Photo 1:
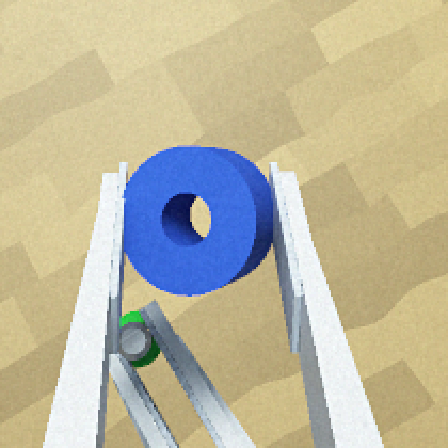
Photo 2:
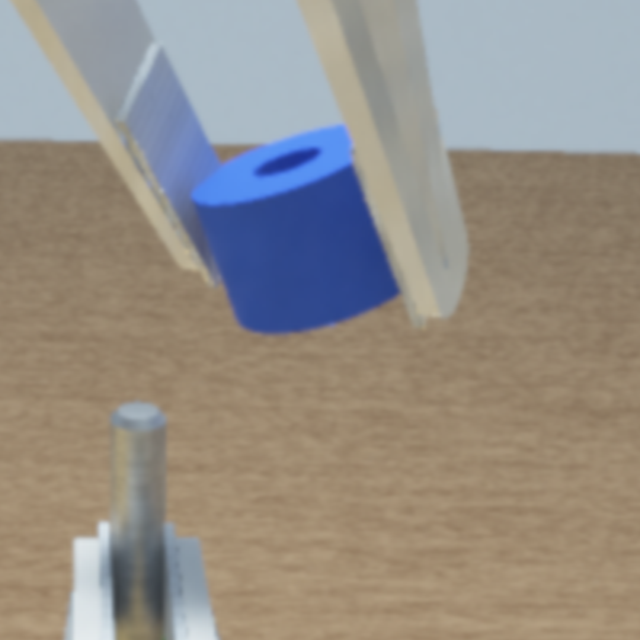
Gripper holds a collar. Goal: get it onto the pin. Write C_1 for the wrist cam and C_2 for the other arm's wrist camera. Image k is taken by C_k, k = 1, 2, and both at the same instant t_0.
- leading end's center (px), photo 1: (213, 214)
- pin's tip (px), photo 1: (133, 341)
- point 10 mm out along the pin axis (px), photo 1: (131, 341)
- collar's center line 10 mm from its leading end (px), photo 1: (196, 217)
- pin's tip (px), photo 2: (138, 410)
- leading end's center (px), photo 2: (331, 289)
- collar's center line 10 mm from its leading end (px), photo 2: (303, 210)
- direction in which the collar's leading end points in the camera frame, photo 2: [0.34, 0.91, 0.22]
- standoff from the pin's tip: 10 mm
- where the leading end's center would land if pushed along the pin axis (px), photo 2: (327, 373)
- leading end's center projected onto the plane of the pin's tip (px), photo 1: (210, 221)
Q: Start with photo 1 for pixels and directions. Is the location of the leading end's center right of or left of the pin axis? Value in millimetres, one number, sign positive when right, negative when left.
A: +14
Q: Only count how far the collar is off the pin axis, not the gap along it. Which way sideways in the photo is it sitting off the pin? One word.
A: right
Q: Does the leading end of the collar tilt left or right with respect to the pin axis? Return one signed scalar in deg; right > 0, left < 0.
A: +18
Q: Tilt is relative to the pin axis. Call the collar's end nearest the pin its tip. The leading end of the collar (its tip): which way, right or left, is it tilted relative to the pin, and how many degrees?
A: Right, 18°
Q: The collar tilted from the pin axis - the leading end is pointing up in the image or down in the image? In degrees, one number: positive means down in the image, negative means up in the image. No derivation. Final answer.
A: -8
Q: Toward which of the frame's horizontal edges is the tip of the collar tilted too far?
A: Toward the top edge
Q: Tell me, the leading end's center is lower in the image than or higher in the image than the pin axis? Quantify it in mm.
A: 20 mm higher
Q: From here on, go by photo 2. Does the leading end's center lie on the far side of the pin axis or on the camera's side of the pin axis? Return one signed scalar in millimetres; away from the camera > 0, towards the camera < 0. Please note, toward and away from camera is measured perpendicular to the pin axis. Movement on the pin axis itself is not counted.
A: +12
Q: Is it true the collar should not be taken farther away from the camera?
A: Yes
